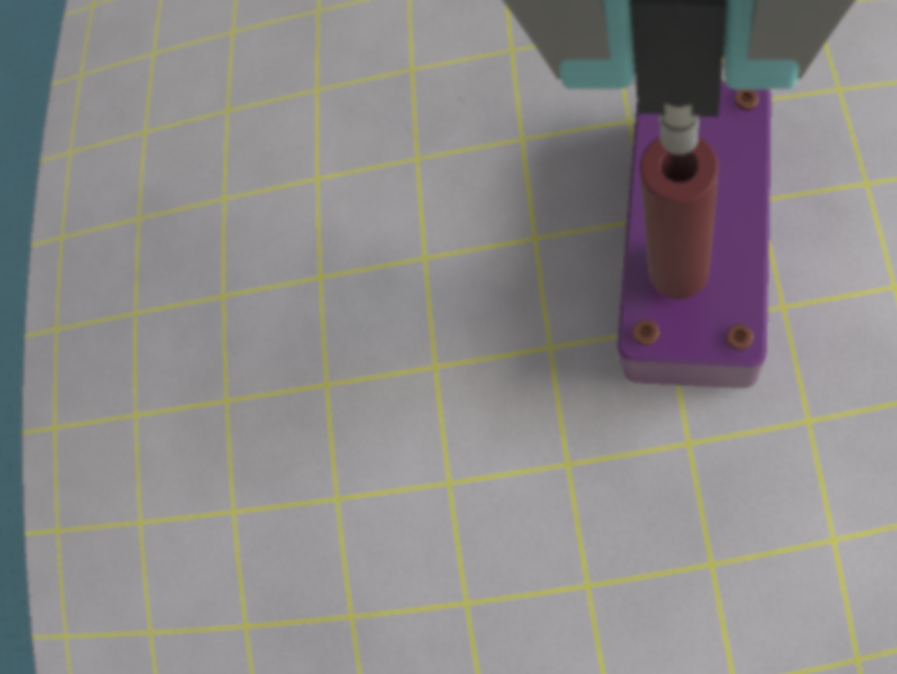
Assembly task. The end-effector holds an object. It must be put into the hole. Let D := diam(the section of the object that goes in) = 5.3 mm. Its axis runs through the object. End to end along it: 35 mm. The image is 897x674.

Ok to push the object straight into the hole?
Yes. It's lined up and straight, so slide it straight in.

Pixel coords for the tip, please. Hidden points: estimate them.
(679,138)

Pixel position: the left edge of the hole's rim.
(660,165)

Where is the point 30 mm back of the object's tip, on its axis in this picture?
(679,14)

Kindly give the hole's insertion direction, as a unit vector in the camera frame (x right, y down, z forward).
[0.00, 0.32, 0.95]

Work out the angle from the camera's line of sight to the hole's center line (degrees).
26°

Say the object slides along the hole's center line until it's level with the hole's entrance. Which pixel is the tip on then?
(679,165)
